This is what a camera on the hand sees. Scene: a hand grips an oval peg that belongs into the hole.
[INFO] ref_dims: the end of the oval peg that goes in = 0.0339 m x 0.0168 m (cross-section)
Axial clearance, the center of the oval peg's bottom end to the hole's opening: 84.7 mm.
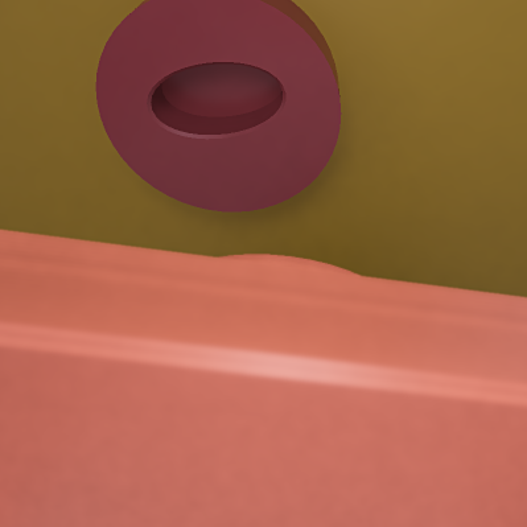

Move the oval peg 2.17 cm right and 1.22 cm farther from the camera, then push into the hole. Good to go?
No. That move goes the wrong way. Swing the oval peg's tail end 5° right and 8° farther from the camera, pivoting on its leading end. Turn it 16° counterclockwise, as seen from its tail end. Move the oval peg 2.17 cm left and 1.22 cm farther from the camera. Then guide it straight in.

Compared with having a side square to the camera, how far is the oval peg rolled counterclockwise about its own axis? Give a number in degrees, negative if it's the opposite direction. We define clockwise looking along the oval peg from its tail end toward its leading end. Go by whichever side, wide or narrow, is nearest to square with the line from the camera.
2

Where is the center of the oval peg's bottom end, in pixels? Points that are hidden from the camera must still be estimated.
[286, 299]

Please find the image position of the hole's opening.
[216, 102]

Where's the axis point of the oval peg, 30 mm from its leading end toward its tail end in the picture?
[253, 486]

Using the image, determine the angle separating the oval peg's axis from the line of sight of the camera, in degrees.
37°

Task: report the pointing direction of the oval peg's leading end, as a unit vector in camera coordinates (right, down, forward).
[0.00, -0.45, 0.89]

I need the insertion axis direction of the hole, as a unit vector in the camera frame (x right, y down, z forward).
[-0.05, -0.58, 0.81]

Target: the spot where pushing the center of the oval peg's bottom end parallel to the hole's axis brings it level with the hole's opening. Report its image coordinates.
[300, 84]

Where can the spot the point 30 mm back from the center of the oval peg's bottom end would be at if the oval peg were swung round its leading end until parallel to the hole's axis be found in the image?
[272, 512]

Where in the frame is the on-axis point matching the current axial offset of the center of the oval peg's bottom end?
[129, 327]
